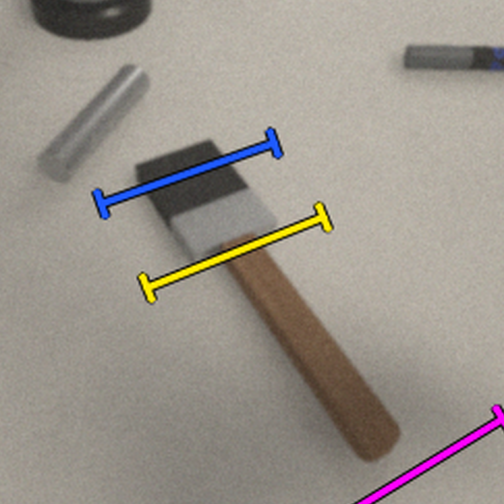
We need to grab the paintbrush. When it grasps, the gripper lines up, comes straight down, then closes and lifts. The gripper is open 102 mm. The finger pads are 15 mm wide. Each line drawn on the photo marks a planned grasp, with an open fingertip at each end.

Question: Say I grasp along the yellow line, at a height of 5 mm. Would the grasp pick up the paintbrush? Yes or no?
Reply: Yes
